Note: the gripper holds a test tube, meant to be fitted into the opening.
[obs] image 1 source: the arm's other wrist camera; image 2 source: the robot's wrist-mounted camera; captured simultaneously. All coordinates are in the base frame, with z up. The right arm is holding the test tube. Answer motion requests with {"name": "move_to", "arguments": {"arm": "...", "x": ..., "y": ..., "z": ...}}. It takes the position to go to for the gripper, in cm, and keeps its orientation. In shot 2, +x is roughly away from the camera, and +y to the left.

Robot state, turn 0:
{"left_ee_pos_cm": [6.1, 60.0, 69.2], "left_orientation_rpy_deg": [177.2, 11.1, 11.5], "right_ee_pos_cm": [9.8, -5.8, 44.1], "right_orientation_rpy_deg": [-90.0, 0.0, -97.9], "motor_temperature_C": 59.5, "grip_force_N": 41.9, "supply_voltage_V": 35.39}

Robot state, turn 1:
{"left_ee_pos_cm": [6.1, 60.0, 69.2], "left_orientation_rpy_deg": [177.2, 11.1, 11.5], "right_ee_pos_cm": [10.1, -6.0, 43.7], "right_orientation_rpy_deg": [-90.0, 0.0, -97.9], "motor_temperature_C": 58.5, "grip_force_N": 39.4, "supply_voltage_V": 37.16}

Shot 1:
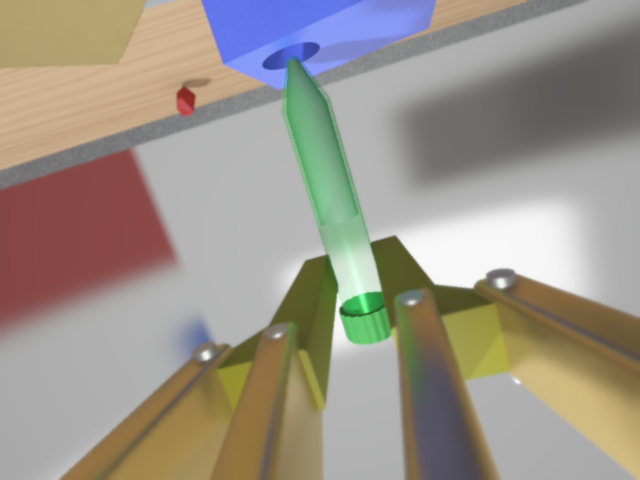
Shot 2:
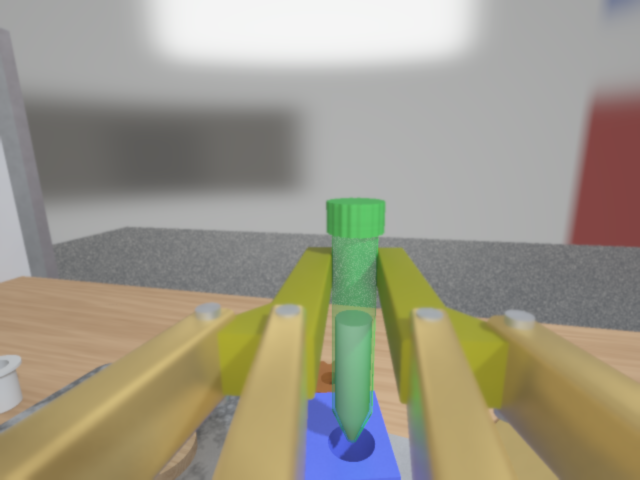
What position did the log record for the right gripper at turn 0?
[9.8, -5.8, 44.1]

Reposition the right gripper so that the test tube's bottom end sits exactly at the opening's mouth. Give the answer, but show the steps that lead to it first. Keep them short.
Now at [10.1, -6.0, 43.7]
Move by [-0.1, 0.0, 0.0]
x: 10.1 - 0.1 = 10.0
y: -6.0 + 0.0 = -6.0
z: 43.7 + 0.0 = 43.7
Answer: {"name": "move_to", "arguments": {"arm": "right", "x": 10.0, "y": -6.0, "z": 43.7}}

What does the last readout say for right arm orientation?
[-90.0, 0.0, -97.9]
